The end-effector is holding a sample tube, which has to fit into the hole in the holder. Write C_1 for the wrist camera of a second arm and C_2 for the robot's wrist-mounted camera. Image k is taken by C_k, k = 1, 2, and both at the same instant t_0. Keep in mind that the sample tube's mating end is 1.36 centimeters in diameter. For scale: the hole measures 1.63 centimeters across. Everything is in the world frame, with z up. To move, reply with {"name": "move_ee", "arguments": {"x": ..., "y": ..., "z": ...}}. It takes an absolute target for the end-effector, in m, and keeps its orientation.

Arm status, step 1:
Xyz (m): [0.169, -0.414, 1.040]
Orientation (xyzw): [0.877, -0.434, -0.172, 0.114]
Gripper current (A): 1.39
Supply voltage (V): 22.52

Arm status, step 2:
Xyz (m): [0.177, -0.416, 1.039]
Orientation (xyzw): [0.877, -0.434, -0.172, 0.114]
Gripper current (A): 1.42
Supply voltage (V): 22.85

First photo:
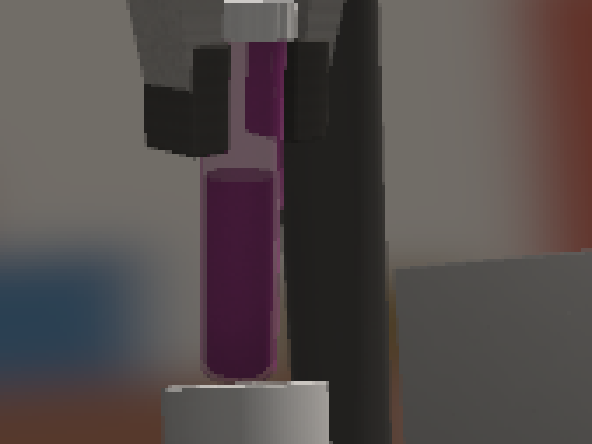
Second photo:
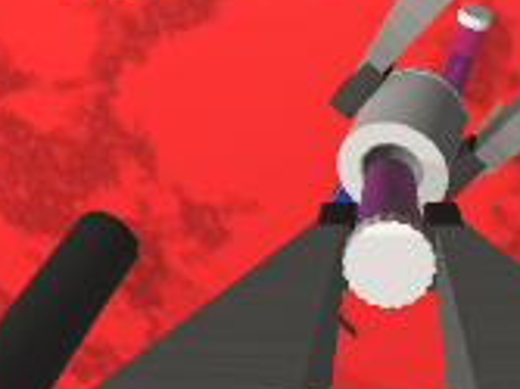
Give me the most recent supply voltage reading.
22.85 V
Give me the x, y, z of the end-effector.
[0.177, -0.416, 1.039]
